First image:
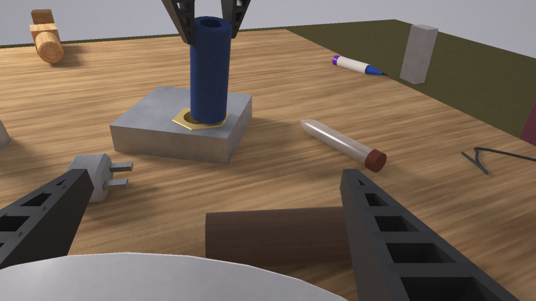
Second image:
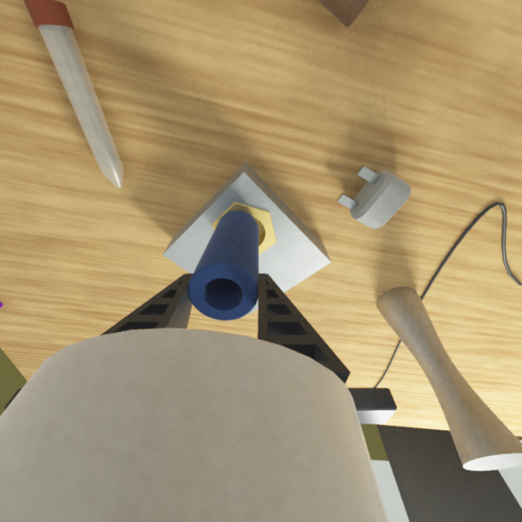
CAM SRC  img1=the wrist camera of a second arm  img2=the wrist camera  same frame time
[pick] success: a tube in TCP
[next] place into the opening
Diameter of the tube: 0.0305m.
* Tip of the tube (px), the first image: [208, 113]

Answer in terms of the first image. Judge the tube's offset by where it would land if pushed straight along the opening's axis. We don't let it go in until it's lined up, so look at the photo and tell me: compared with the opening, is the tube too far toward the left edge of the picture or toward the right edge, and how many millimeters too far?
Toward the right edge, 6.0 mm

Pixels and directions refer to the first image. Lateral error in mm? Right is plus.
6.0 mm
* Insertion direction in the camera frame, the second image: [0.00, -0.60, 0.80]

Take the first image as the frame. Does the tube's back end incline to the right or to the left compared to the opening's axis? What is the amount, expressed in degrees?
4 degrees right

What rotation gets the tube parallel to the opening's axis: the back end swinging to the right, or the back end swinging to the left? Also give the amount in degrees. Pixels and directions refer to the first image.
4 degrees left
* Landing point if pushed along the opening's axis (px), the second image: [238, 229]
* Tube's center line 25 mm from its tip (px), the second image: [234, 244]
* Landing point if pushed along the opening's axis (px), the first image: [208, 116]
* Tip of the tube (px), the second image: [238, 230]
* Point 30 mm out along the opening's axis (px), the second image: [242, 257]
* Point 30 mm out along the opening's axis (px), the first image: [199, 83]
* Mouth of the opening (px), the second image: [244, 233]
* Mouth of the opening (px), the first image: [201, 116]

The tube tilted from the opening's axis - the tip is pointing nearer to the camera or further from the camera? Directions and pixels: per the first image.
Further

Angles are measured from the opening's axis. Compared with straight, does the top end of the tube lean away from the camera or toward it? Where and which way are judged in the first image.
toward
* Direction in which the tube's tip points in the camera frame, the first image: [-0.13, 0.77, 0.62]
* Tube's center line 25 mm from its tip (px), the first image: [209, 88]

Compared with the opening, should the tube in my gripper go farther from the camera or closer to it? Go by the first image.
It should go farther from the camera.

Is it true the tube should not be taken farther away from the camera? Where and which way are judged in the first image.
No
